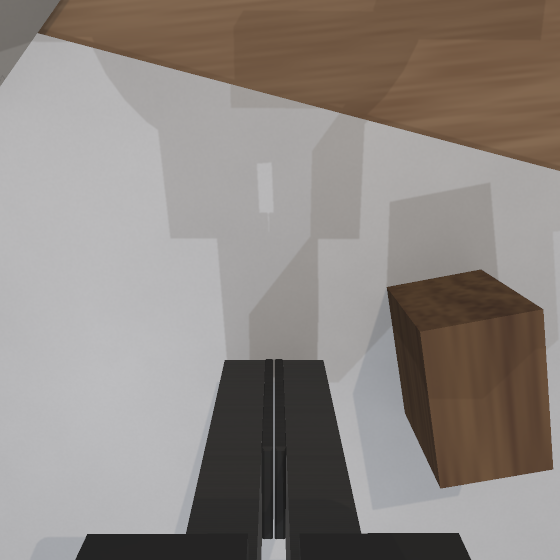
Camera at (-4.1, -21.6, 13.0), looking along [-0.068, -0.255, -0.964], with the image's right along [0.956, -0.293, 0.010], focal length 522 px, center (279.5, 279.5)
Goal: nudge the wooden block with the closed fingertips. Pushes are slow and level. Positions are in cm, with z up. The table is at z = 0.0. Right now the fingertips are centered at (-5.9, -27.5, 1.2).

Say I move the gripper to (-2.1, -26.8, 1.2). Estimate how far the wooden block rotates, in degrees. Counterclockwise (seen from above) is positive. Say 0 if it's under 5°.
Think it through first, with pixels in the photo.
The push goes from (274, 394) to (417, 327).
In the photo, it goes mostly right.
The center of mass is at (462, 370). Projected to the push's height, it's at (456, 363).
The push's line passes above the center of mass.
Pushing right, above the center of mass, turns it clockwise.
Answer: -13

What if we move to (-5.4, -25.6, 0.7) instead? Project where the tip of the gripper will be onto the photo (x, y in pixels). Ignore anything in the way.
(270, 311)

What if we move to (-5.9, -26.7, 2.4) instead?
(263, 390)

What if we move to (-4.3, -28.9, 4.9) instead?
(380, 530)

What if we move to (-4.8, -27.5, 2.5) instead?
(319, 407)
